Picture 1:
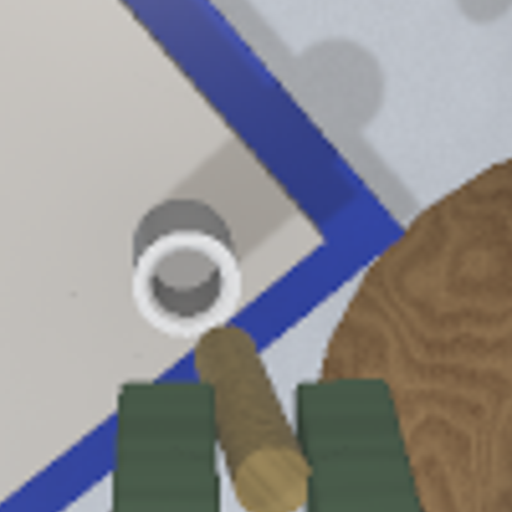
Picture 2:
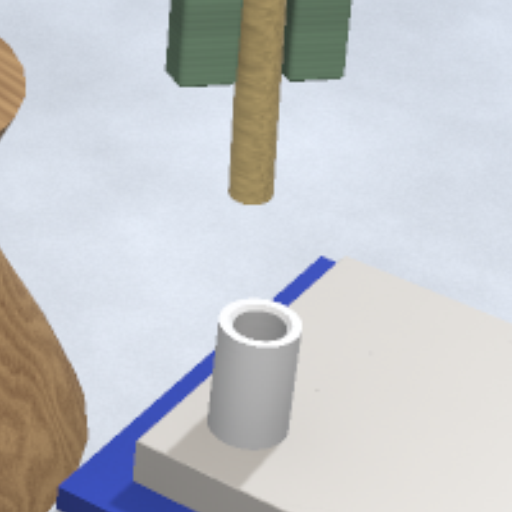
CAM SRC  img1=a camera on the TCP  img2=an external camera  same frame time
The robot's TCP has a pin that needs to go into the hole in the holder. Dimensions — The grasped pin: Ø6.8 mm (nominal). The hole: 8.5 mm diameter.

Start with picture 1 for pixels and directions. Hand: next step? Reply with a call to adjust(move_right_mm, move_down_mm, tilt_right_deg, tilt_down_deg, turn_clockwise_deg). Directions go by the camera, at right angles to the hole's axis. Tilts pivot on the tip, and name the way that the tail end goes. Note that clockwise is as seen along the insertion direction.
adjust(-3.3, -2.0, -3, 0, 0)
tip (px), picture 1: (224, 355)
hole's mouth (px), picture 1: (187, 284)
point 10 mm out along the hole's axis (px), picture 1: (190, 306)
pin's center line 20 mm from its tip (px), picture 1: (246, 413)
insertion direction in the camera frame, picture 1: [-0.03, -0.09, 1.00]
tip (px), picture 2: (250, 192)
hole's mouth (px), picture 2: (260, 322)
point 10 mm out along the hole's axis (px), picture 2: (267, 268)
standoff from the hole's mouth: 0.023 m
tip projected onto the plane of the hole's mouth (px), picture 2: (236, 317)
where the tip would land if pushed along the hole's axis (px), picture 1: (214, 300)
